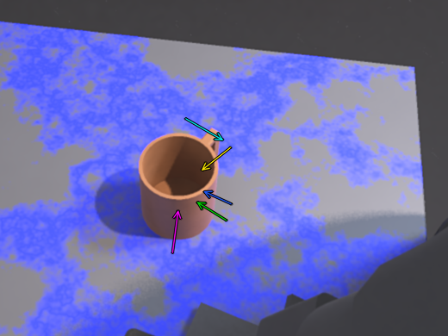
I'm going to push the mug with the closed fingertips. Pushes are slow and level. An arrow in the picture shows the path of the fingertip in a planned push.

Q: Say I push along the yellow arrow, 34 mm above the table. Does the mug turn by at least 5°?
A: No
